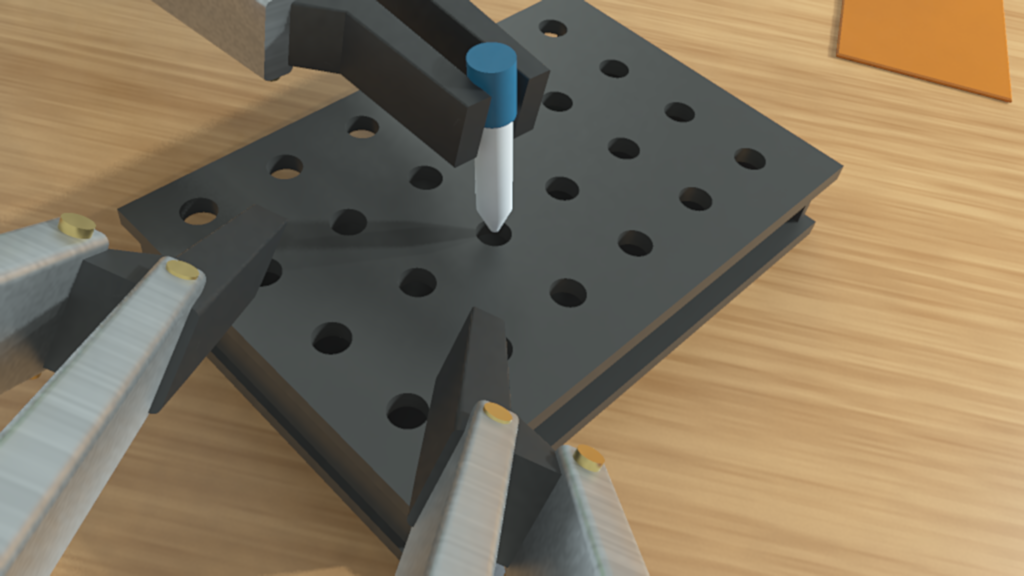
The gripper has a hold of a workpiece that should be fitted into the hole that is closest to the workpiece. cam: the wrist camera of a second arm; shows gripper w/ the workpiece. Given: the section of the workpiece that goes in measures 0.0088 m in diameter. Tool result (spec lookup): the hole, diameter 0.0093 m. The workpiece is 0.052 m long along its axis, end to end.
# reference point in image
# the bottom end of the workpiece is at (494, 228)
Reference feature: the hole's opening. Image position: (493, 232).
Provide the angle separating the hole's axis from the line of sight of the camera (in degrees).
44 deg
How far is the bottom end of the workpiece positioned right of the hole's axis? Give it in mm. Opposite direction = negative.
0.1
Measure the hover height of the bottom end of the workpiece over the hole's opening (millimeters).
1.4 mm
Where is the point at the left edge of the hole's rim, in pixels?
(475, 230)
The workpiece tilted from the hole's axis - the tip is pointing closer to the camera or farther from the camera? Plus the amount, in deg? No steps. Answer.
Farther, 1 deg
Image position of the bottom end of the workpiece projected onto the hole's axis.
(494, 228)
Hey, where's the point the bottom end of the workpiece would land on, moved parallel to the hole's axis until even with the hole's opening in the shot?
(494, 232)
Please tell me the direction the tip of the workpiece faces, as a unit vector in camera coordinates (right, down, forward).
[0.00, 0.65, 0.76]
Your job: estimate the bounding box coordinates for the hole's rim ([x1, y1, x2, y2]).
[475, 219, 511, 246]
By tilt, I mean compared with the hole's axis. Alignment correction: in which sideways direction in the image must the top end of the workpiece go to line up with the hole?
Right
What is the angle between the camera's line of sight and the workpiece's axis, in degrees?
44 deg
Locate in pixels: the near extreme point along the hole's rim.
(491, 246)
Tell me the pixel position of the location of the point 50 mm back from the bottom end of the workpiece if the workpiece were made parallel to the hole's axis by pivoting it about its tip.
(518, 65)
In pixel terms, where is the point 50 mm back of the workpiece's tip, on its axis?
(491, 64)
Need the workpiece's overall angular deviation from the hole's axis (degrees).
6 deg
